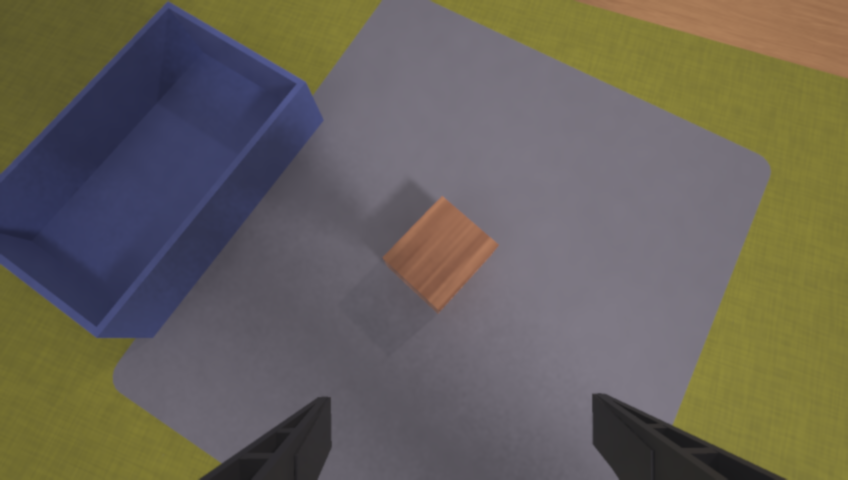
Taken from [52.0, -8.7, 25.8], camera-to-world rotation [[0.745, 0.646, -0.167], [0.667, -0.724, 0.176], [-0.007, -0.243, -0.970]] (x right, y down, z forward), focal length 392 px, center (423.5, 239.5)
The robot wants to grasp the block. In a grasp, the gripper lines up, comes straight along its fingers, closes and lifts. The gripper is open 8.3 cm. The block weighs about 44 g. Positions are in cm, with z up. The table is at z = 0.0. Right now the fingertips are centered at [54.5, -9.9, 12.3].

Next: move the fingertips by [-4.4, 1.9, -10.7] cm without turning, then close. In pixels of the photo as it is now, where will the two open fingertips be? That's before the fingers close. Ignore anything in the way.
[344, 308] and [479, 306]

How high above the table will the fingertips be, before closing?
1.5 cm

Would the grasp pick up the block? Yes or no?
No

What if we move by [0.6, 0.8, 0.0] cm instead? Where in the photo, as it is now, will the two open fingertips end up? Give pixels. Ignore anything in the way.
[363, 416] and [623, 413]

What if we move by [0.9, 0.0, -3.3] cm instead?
[366, 420] and [575, 418]

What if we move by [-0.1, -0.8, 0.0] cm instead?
[312, 439] and [575, 436]

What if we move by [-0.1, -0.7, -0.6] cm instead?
[317, 434] and [569, 431]

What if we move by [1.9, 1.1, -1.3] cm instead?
[400, 427] and [640, 424]

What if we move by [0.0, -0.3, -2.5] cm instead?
[341, 414] and [560, 411]

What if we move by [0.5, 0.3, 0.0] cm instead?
[349, 426] and [610, 423]
